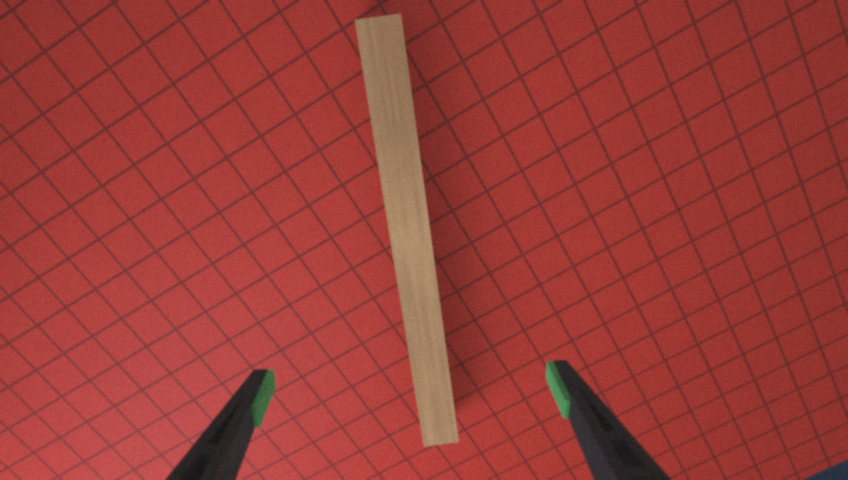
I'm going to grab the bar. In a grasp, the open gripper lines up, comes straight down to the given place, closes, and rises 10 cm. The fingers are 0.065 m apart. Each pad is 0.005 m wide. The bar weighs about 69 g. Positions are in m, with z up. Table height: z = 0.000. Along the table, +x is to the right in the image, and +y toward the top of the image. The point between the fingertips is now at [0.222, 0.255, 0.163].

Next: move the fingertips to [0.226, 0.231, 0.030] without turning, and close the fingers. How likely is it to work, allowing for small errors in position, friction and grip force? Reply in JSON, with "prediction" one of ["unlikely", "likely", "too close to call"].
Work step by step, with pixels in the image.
Open fingertips: [349, 264] and [482, 261]
Their height above the table: 0.030 m
Way in: clear.
Between the pads: nothing. They close 0.005 m short of it.
Answer: {"prediction": "unlikely"}

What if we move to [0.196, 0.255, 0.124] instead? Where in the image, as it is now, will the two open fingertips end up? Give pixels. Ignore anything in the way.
[218, 307] and [430, 301]

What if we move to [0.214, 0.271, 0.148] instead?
[249, 291] and [504, 285]

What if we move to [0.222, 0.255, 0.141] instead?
[293, 333] and [526, 326]

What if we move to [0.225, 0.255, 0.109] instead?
[319, 286] and [513, 281]

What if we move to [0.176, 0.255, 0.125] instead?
[148, 310] and [364, 304]

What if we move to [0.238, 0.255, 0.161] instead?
[342, 373] and [608, 365]

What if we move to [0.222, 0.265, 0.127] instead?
[299, 278] and [518, 272]
